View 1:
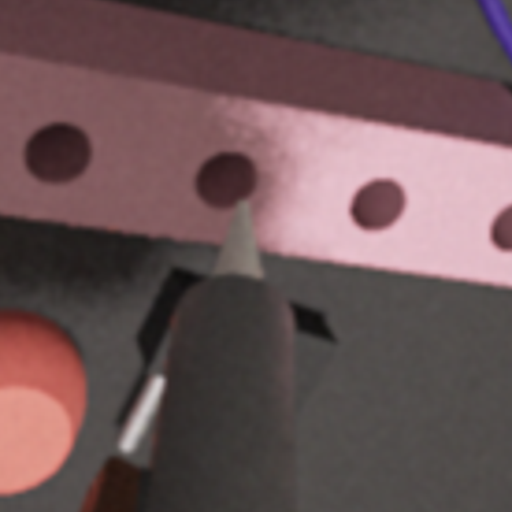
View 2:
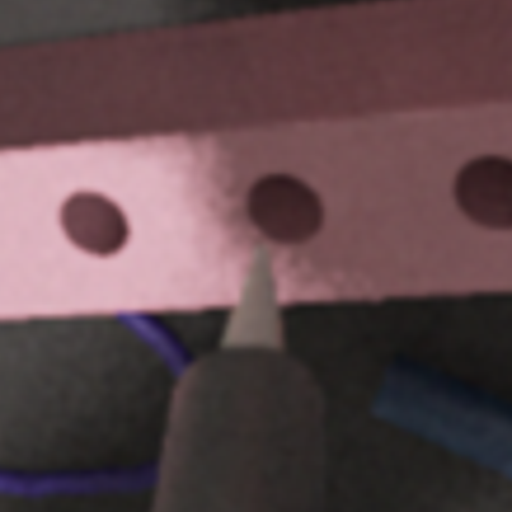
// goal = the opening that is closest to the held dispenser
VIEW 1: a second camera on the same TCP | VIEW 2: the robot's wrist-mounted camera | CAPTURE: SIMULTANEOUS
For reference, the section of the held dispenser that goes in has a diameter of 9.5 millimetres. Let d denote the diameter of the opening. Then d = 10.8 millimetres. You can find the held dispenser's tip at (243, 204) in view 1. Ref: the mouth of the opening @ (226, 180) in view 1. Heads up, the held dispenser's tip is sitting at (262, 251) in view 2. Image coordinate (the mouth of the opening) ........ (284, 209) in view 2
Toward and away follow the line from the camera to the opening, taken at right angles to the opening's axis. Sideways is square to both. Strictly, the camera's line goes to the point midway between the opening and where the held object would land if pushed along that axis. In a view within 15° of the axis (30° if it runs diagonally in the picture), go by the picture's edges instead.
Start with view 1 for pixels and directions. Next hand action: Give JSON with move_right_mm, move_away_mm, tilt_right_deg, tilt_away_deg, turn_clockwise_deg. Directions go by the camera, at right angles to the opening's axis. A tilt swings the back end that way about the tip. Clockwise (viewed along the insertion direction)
{"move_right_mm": -0.5, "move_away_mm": 0.3, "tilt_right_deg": 14, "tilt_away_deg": 10, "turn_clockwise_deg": 0}
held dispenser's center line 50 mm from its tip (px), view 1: (229, 383)
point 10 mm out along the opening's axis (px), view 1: (242, 208)
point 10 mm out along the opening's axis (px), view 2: (261, 249)
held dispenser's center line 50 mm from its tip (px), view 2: (241, 485)
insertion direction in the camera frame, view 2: [0.29, -0.42, 0.86]
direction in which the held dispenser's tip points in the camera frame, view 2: [0.01, -0.33, 0.94]
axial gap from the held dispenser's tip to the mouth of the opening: 10 mm
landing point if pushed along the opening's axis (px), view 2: (284, 213)
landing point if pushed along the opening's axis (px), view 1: (228, 178)
